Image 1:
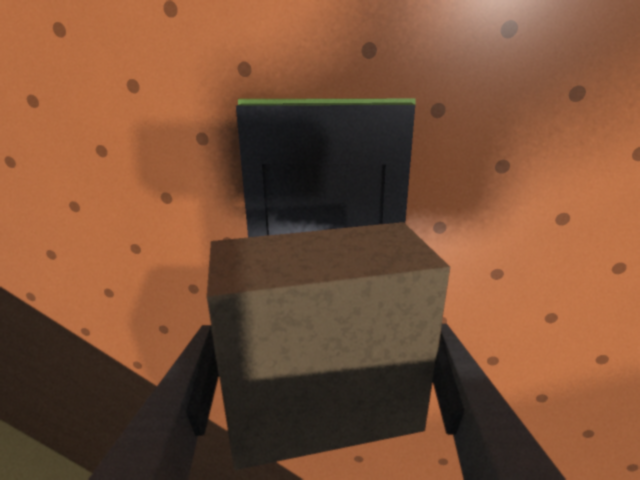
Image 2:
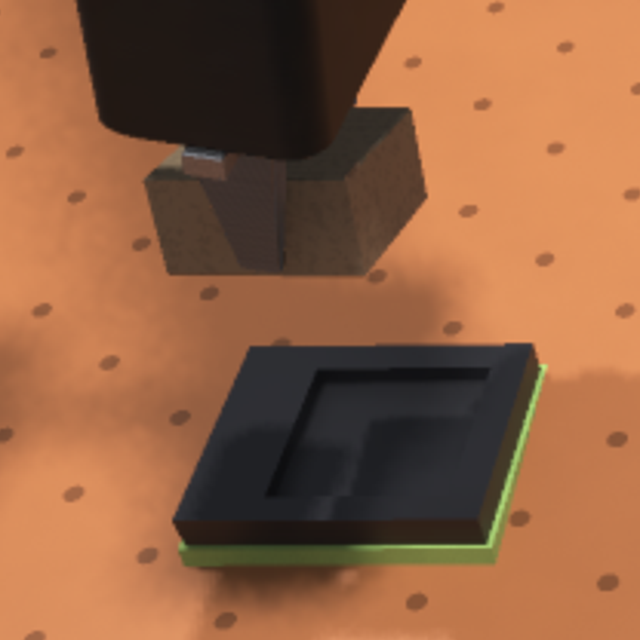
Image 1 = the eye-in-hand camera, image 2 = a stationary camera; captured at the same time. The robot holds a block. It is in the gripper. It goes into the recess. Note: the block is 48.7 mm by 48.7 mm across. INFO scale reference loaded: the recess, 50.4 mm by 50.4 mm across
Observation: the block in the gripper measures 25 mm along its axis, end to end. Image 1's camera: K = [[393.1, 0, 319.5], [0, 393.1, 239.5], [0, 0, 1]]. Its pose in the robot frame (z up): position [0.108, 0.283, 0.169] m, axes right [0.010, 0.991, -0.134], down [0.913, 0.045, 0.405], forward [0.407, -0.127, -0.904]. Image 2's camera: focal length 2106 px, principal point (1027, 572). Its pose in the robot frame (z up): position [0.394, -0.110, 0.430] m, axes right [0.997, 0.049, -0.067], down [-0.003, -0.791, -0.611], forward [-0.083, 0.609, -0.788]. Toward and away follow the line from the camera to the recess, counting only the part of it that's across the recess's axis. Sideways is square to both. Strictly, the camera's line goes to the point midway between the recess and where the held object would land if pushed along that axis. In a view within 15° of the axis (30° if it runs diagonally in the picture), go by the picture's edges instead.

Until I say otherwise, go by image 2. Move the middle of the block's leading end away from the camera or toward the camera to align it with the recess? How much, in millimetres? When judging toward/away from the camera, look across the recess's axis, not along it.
toward, 0.5 mm
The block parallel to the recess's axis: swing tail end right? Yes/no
no
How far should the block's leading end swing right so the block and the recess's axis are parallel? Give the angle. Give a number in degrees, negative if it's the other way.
9
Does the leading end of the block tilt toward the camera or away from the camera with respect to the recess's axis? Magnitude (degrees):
toward, 13 degrees
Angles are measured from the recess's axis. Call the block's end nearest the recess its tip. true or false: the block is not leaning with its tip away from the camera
true
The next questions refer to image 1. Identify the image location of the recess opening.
(323, 222)
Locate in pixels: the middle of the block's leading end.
(313, 310)
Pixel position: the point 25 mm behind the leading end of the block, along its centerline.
(335, 376)
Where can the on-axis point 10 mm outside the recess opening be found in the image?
(322, 231)
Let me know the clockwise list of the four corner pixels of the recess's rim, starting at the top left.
(261, 163), (385, 164), (379, 274), (269, 272)
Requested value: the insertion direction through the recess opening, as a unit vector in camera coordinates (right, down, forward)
[0.06, -0.41, 0.91]
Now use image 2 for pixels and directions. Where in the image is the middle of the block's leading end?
(302, 236)
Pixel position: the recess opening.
(380, 430)
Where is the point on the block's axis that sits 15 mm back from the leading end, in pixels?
(290, 180)
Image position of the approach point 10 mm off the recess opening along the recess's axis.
(369, 403)
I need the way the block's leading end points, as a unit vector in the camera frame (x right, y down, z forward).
[0.02, 0.84, 0.54]
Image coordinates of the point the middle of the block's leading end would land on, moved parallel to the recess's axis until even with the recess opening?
(381, 429)
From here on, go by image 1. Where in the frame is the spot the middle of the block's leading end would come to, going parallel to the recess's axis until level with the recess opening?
(324, 221)
